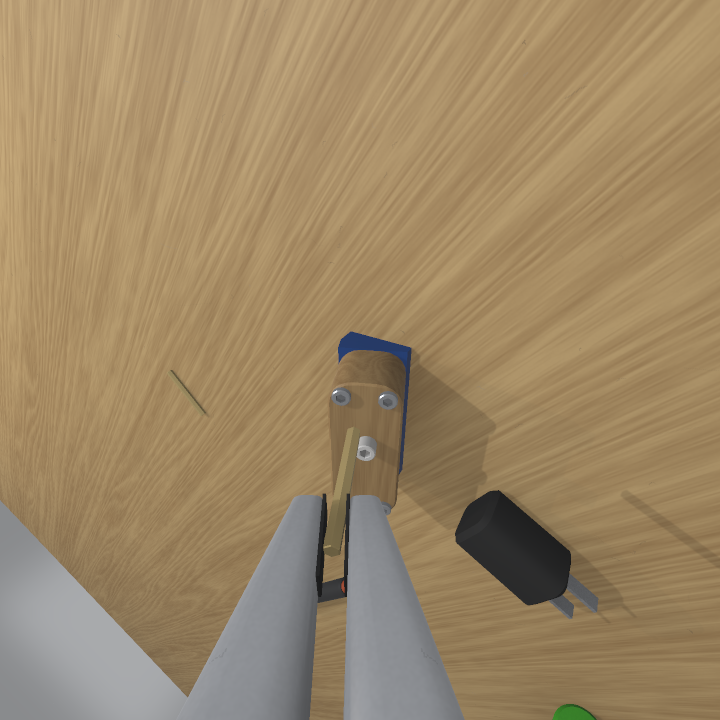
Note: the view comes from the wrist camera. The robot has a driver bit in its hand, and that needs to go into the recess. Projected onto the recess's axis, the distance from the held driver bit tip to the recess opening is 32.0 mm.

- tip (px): (354, 431)
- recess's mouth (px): (365, 454)
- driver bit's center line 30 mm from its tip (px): (335, 530)
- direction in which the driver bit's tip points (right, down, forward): [0.11, -0.54, 0.84]
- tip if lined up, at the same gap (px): (352, 527)
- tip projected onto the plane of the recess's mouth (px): (368, 366)

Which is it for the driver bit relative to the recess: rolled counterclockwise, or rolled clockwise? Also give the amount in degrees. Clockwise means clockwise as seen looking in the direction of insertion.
Can't tell exactly from this view: probably between 27 degrees clockwise and 4 degrees counterclockwise. A closer look or another angle would help.

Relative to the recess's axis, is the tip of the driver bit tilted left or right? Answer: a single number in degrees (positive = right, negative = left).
-1

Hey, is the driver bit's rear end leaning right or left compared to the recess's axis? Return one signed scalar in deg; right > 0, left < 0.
1

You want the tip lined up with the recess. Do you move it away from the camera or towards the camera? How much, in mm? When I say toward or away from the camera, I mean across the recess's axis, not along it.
away, 38.7 mm

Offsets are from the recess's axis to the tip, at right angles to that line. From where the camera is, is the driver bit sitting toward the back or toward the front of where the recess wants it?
front
